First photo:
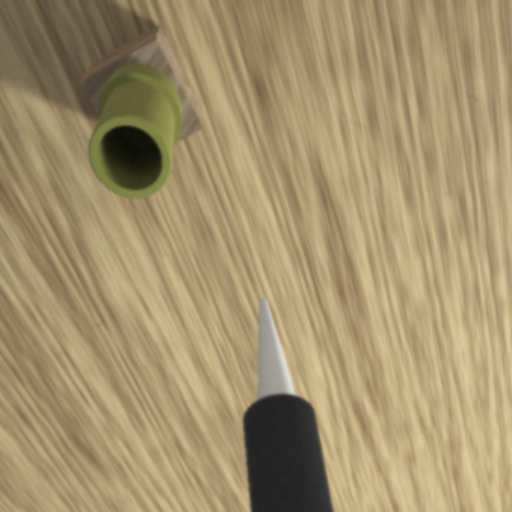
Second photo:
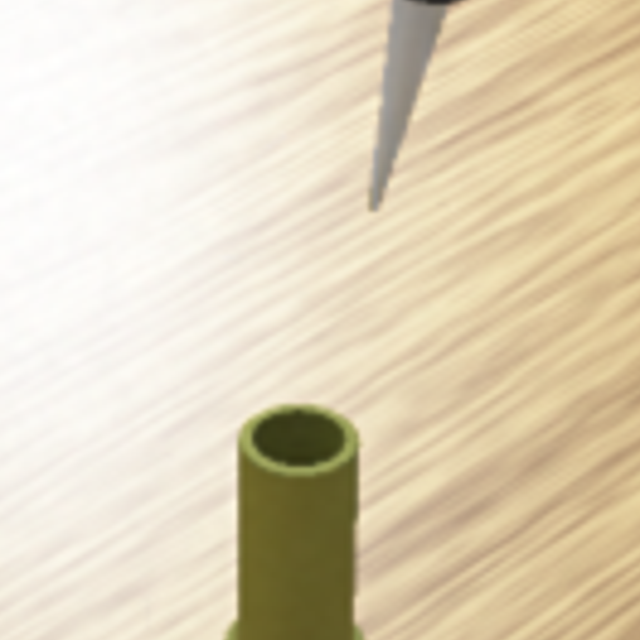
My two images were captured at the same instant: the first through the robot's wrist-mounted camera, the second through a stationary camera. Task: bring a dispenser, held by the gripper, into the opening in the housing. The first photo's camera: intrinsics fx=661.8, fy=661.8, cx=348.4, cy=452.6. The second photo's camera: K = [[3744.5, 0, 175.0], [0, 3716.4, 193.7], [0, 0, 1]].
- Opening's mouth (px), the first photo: [130, 158]
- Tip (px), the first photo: [263, 300]
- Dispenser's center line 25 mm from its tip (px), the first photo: [271, 364]
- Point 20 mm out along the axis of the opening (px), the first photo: [124, 183]
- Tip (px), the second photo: [373, 209]
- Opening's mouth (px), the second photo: [299, 438]
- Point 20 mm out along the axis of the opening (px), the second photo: [301, 336]
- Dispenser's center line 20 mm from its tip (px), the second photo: [396, 104]
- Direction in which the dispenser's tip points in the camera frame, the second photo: [-0.17, 0.86, 0.48]
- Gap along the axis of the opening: 17 mm
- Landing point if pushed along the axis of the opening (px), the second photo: [370, 292]
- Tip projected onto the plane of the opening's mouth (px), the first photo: [257, 274]

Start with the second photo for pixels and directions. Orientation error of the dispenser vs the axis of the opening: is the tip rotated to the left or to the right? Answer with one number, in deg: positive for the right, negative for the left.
-10

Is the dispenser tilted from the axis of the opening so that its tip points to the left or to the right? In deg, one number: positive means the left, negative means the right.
10

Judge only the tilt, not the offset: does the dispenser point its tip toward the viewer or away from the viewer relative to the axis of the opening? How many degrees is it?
5° toward

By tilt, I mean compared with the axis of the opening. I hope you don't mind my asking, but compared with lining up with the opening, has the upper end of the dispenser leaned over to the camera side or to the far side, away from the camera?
Far side

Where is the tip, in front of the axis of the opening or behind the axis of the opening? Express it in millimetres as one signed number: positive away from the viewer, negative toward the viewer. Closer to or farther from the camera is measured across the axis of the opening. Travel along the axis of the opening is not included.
41
